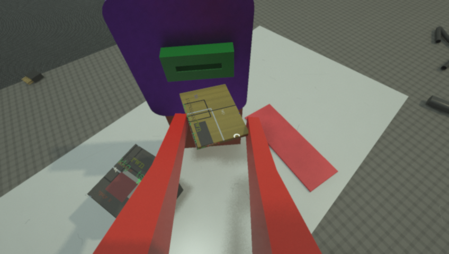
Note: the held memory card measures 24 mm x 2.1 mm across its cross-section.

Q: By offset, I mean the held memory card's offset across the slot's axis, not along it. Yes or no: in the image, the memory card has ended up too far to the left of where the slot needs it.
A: No
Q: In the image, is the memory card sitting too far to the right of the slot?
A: Yes
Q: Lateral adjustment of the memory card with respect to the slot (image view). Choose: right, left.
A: Left
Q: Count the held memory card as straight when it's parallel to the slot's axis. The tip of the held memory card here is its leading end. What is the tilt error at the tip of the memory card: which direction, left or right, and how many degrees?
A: Left, 16°
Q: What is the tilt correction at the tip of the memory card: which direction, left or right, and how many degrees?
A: Right, 16°
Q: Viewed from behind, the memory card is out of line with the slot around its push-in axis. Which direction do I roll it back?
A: Counterclockwise
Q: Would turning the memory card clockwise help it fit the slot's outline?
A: No.
